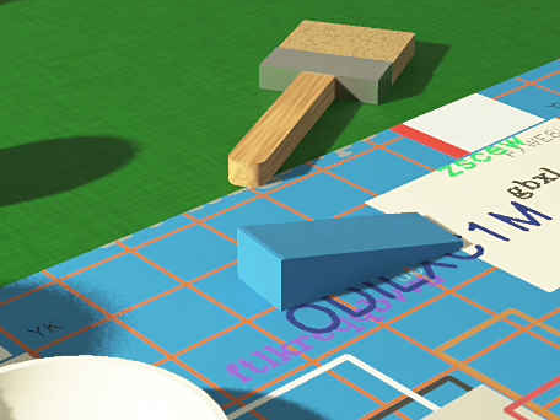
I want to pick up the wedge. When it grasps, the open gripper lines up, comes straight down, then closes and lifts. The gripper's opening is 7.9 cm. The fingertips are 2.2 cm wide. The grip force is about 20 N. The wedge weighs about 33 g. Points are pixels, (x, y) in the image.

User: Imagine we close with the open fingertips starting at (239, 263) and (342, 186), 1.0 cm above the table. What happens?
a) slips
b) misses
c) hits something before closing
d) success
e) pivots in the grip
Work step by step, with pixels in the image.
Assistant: Way in: a finger hits the wedge at (258, 243).
Answer: c
